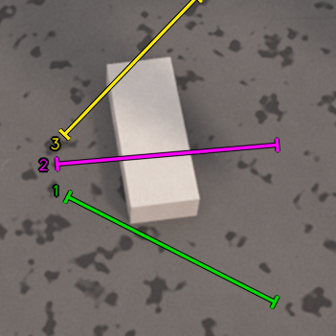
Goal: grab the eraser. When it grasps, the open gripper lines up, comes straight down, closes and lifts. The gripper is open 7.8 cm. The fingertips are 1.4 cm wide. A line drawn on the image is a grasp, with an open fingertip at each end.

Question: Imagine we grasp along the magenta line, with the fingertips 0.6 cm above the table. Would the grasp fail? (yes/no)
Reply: no
